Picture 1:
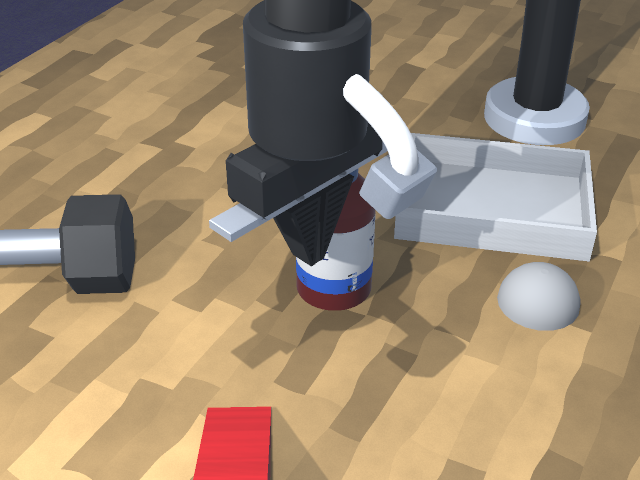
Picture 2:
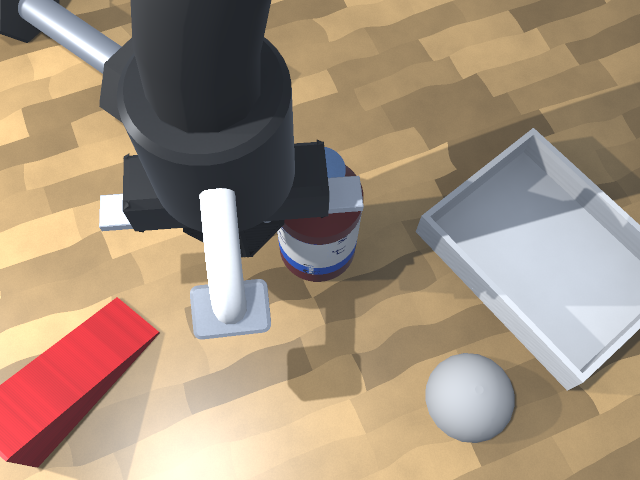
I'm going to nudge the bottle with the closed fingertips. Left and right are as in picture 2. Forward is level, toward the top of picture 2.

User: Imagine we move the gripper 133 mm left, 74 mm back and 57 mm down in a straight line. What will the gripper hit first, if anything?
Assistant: The plastic wedge
